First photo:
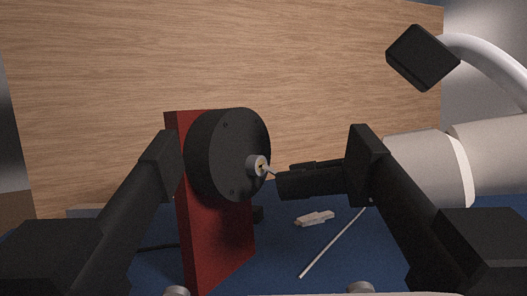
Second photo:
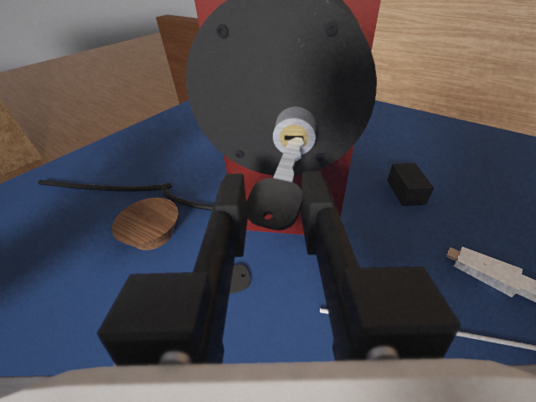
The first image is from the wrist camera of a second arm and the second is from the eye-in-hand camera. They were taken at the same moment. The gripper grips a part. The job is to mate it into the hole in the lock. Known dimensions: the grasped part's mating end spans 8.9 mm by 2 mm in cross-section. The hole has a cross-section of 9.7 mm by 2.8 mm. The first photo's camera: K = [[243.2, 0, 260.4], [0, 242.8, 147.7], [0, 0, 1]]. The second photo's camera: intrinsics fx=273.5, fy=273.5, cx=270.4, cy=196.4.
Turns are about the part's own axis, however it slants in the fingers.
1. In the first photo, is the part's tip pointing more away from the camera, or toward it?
Away
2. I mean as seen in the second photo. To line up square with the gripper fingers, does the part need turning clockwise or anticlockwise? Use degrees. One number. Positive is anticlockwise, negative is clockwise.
-7
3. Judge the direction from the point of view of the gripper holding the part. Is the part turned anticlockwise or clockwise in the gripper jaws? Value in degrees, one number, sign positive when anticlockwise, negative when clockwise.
+7
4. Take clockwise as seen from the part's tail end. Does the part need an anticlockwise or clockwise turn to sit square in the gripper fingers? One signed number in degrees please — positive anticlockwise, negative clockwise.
-7
